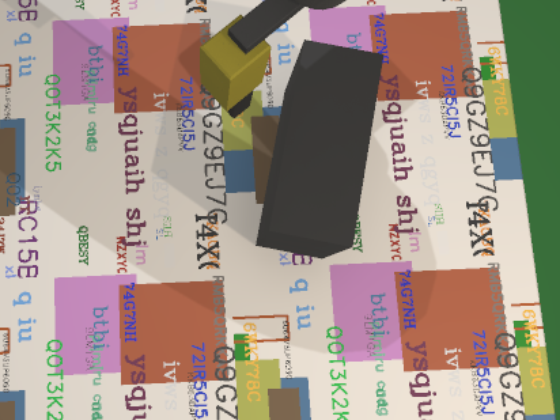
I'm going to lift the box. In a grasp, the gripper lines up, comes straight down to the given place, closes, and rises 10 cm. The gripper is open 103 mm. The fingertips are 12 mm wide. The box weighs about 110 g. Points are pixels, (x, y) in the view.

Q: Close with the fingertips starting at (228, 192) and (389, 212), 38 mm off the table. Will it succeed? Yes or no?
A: Yes
